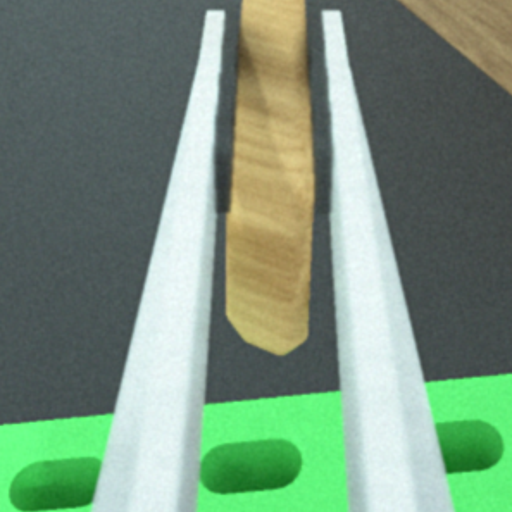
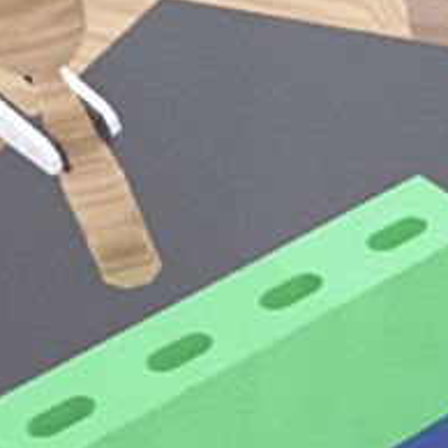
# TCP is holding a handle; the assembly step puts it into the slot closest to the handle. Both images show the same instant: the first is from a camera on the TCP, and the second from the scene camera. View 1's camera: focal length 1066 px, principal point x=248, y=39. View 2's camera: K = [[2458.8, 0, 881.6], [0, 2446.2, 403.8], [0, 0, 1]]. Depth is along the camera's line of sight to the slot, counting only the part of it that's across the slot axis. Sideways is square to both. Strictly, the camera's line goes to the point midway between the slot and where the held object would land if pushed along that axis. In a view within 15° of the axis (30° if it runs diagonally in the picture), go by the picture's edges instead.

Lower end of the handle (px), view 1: x=266, y=341
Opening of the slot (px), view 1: x=250, y=465
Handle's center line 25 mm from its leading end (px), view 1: x=269, y=221
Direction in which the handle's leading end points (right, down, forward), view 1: [-0.01, 0.89, 0.46]
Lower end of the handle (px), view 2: x=136, y=280
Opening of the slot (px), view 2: x=179, y=352
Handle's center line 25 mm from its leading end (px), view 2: x=108, y=217
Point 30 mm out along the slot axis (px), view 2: x=157, y=263
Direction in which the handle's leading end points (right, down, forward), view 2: [0.03, 0.59, 0.81]
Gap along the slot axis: 30 mm
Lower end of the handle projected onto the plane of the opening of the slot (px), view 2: x=160, y=370
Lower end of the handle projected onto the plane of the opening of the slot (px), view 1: x=293, y=447

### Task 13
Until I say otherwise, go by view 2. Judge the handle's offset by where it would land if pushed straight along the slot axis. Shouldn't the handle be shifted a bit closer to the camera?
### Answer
No

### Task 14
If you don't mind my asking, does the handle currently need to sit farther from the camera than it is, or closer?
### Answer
farther

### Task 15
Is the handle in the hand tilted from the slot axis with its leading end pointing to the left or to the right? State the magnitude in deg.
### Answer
6° right

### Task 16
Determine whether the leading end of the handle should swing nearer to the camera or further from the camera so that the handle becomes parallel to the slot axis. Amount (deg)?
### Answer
12° nearer

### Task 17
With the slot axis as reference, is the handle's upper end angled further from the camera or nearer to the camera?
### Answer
Nearer

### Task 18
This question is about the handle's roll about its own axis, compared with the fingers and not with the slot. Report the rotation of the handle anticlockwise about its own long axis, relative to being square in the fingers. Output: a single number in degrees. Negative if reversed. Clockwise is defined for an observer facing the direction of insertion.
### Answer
-29

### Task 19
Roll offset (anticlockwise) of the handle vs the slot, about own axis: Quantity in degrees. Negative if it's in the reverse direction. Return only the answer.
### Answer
-29

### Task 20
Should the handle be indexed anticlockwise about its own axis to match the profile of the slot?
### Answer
Yes
